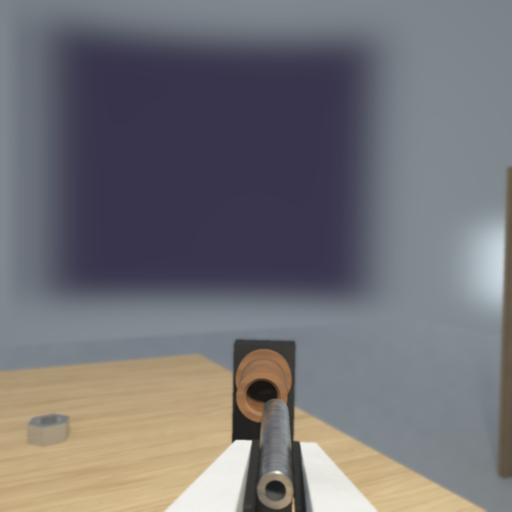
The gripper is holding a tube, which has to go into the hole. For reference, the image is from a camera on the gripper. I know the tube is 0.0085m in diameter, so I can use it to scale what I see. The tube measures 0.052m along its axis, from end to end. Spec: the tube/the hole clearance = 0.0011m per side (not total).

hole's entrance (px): (261, 397)
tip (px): (275, 411)
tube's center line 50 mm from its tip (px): (275, 486)
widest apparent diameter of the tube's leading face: 26 px
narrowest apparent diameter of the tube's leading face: 26 px
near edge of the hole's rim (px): (262, 381)
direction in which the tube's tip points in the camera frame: [0.04, -0.03, 1.00]
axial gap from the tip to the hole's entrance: 7.9 mm
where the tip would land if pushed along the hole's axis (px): (275, 404)
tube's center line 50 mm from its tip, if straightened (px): (274, 484)
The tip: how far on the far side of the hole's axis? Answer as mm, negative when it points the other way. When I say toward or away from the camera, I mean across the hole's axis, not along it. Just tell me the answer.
2.1
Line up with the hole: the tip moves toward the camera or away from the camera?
toward
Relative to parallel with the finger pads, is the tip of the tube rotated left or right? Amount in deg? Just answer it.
left, 1 deg
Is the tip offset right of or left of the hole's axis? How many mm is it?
right, 4.7 mm
